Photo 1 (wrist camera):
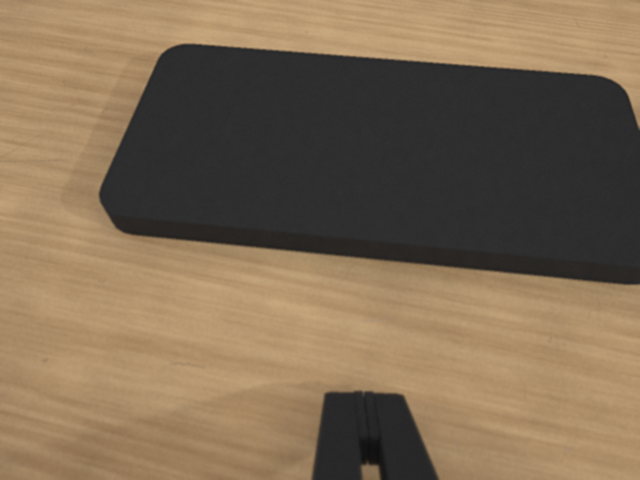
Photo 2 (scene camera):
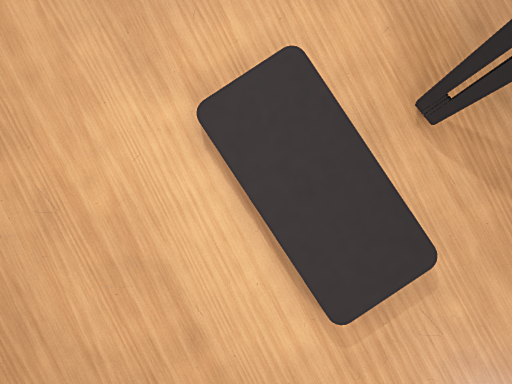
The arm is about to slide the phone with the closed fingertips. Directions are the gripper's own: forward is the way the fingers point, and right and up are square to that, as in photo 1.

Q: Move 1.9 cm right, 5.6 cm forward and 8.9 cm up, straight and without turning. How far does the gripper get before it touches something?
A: All the way

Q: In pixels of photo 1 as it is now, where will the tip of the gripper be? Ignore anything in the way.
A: (428, 20)

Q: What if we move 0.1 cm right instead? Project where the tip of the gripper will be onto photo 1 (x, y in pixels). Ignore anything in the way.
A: (369, 403)
